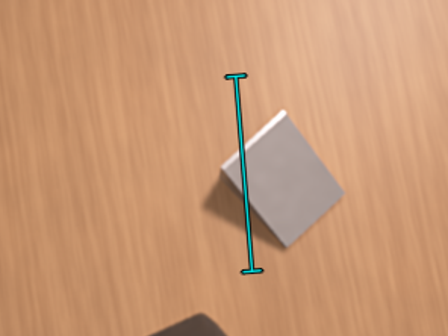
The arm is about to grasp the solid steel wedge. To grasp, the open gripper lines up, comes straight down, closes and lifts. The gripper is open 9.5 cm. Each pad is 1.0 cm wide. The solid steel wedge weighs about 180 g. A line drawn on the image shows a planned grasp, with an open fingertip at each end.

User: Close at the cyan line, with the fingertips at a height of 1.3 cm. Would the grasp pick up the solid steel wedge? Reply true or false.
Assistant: false
